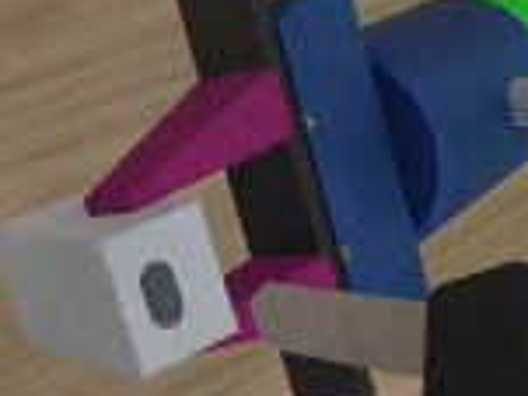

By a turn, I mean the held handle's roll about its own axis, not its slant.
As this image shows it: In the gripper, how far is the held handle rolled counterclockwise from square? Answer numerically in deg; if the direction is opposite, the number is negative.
-9
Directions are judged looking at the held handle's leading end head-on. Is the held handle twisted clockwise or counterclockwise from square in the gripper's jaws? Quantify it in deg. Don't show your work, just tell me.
counterclockwise, 9 degrees
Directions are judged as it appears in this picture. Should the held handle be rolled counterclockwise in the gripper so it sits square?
yes
